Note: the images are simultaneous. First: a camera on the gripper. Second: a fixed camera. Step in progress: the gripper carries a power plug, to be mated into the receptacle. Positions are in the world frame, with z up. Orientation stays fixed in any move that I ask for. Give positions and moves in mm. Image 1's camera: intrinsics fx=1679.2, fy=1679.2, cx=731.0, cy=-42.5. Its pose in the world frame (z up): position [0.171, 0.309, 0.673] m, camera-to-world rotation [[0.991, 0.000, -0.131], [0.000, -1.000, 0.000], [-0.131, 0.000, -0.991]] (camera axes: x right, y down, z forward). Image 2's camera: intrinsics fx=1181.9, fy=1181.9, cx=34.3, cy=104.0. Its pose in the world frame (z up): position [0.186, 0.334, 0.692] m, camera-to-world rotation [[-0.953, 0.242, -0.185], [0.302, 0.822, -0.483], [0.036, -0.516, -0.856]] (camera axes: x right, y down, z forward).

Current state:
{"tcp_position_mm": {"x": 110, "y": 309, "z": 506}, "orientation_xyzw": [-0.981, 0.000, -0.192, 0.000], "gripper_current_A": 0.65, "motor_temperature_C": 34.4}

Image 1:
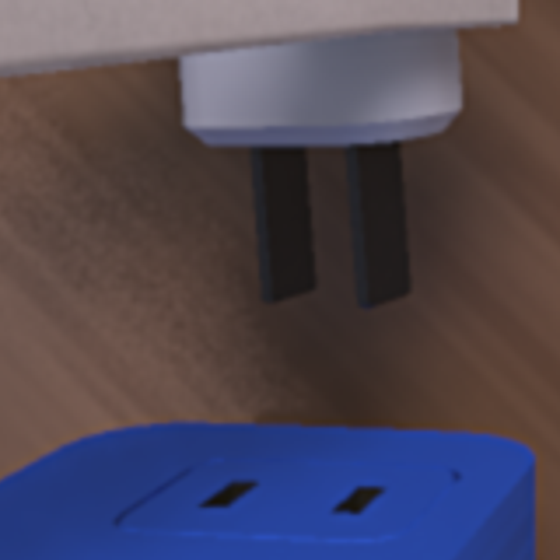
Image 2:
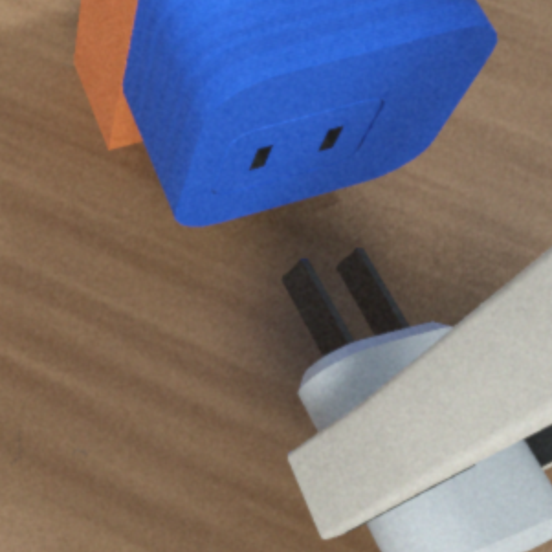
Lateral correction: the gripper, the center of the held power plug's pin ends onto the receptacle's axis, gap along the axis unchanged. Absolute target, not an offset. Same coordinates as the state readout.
{"x": 110, "y": 309, "z": 516}
